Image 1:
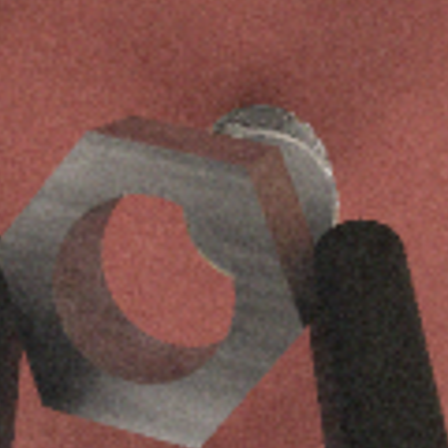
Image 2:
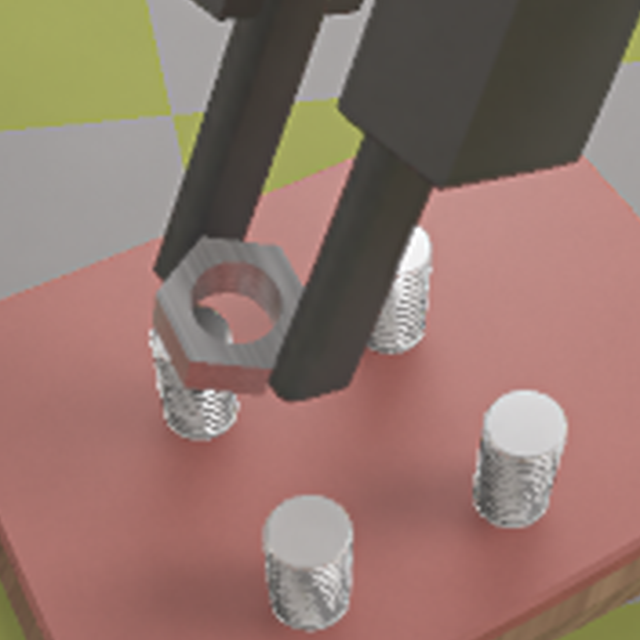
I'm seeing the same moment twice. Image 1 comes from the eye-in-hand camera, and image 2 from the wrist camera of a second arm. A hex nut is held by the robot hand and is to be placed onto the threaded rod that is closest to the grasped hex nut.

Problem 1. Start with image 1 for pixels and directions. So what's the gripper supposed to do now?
Swing the hex nut's rear end 13° to the right, pivoting on its leading end. Shift the hex nut 4.5 mm to the right and 2.7 mm toward the top of the picture. Then slide it straight on.
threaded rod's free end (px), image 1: (260, 208)
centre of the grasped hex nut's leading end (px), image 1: (184, 259)
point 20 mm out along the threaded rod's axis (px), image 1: (260, 270)
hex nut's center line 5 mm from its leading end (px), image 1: (160, 276)
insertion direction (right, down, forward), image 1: [0.09, -0.03, 1.00]
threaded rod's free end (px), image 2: (190, 333)
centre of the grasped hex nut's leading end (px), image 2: (229, 332)
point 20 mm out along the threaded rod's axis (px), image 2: (177, 232)
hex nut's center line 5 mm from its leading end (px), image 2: (233, 314)
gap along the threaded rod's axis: 3.0 mm
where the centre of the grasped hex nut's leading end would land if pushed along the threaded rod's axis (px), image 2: (230, 346)
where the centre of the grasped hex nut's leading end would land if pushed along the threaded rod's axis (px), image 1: (186, 250)
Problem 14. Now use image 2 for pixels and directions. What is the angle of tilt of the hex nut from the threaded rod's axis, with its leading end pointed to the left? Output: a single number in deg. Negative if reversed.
8
